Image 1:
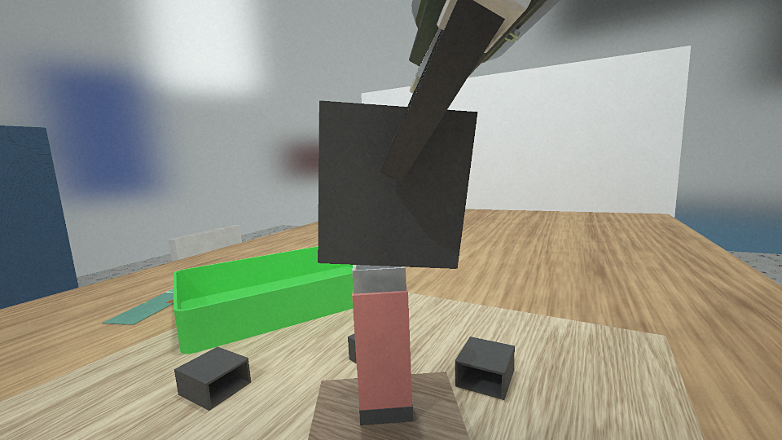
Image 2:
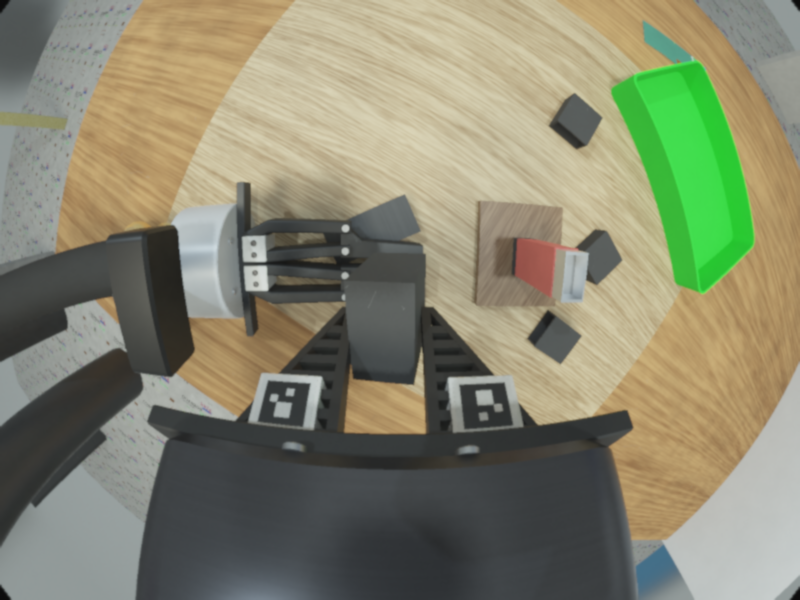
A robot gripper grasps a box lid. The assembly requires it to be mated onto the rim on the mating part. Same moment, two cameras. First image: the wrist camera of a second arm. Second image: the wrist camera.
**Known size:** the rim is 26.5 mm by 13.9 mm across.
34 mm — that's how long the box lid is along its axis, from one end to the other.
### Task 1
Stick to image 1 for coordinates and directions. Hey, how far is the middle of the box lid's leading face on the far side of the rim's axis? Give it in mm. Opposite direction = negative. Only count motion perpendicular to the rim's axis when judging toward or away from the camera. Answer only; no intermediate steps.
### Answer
-88.9

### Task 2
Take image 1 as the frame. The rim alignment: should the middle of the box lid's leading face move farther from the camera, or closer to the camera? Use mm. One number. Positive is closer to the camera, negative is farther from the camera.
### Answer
-88.9

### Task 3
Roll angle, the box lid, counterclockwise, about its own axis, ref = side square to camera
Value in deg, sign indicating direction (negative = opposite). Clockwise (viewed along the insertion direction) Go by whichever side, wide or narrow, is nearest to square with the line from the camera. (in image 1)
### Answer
4

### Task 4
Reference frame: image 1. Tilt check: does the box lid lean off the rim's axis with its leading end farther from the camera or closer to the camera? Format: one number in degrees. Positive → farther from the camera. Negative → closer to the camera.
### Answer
7

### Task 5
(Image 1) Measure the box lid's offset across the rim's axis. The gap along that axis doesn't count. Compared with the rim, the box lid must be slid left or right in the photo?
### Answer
Left

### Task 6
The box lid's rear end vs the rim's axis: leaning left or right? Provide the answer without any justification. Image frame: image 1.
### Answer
right
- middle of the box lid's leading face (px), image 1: (386, 251)
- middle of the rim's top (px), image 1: (378, 265)
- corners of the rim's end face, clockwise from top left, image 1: (353, 262), (403, 259), (405, 267), (352, 270)
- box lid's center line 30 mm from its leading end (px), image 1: (395, 127)
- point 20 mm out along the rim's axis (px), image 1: (376, 226)
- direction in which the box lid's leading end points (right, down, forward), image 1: [-0.07, 0.96, 0.28]
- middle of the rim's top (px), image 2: (575, 277)
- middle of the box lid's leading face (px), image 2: (400, 293)
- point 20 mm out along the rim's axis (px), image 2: (595, 286)
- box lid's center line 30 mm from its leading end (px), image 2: (383, 329)
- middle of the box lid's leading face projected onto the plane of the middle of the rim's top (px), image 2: (403, 277)
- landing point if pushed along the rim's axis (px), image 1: (392, 363)
